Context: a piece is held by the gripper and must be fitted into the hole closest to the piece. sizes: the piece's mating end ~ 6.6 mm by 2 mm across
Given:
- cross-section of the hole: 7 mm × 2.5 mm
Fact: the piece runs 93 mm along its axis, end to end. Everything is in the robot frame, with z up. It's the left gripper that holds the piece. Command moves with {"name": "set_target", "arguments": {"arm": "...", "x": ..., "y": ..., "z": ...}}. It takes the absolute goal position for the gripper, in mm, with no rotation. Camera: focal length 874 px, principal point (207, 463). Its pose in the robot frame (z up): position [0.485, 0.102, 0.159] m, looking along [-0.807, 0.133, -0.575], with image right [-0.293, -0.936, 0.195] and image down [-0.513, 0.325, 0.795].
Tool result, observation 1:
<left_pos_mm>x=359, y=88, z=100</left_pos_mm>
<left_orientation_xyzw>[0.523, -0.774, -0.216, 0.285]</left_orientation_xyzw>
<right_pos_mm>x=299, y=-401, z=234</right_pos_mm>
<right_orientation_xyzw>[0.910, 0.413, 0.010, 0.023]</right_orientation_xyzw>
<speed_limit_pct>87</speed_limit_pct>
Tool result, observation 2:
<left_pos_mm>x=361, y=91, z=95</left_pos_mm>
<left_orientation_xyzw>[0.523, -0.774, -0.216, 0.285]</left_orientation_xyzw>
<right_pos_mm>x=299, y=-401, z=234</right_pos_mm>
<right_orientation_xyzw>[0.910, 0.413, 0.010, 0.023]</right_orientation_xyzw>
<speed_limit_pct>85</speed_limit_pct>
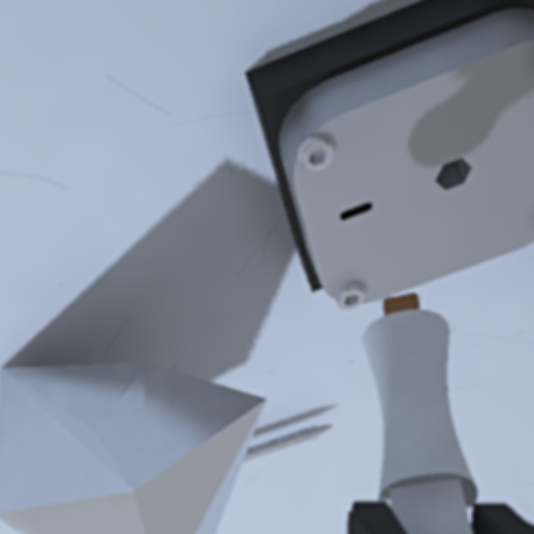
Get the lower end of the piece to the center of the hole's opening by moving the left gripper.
{"name": "set_target", "arguments": {"arm": "left", "x": 359, "y": 91, "z": 67}}

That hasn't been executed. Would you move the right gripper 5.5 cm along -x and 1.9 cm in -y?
{"name": "set_target", "arguments": {"arm": "right", "x": 244, "y": -420, "z": 234}}
